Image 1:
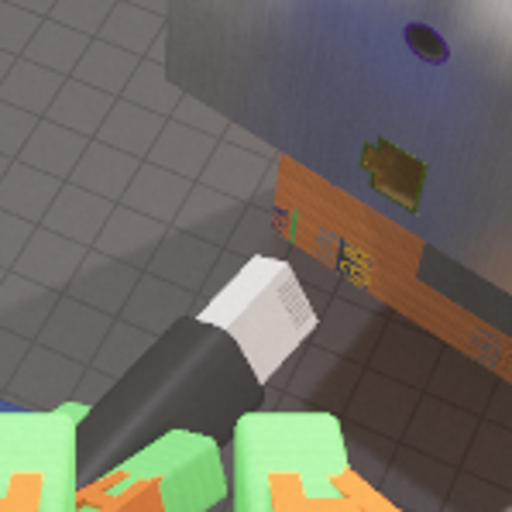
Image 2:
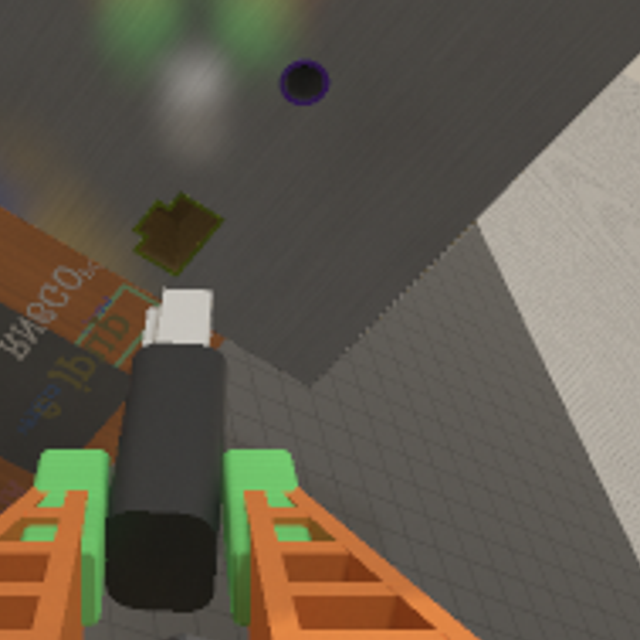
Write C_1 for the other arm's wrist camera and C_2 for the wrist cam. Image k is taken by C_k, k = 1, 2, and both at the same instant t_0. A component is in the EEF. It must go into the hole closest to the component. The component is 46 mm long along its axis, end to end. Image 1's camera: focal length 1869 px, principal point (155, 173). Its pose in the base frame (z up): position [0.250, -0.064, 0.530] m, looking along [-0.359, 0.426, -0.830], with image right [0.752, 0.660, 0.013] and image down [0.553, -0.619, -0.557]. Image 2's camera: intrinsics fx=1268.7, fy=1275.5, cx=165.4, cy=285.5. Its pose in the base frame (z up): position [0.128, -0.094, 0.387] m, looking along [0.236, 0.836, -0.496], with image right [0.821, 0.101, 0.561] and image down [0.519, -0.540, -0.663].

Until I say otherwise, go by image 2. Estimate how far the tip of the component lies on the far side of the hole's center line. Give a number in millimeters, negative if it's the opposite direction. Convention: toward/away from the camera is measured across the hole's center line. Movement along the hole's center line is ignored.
-4.4
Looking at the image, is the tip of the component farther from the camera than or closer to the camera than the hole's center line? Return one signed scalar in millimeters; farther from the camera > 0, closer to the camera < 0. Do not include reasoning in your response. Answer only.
-4.4
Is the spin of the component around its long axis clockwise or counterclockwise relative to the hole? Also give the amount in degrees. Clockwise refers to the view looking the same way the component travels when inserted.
counterclockwise, 34°
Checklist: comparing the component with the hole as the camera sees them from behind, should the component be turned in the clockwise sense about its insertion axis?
Yes
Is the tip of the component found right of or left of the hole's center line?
right
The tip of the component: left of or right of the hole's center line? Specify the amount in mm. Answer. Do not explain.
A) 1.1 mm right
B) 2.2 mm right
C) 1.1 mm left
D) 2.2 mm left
B
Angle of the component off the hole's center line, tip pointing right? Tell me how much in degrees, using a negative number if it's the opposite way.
2
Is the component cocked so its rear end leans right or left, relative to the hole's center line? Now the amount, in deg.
left, 2°
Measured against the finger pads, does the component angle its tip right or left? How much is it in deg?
right, 5°
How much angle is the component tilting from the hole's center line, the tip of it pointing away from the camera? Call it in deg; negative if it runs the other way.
1
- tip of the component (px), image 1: (287, 287)
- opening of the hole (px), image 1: (397, 175)
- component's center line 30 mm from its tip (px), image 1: (155, 431)
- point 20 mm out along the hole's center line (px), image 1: (324, 263)
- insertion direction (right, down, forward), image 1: [0.61, -0.65, 0.45]
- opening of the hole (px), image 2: (178, 235)
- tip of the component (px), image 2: (187, 322)
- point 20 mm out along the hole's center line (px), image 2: (173, 308)
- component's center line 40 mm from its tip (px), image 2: (164, 523)
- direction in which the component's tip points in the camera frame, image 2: [0.08, -0.55, 0.83]
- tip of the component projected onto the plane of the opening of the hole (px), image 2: (193, 213)
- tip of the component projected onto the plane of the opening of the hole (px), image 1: (399, 156)
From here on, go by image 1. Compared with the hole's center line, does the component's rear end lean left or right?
left
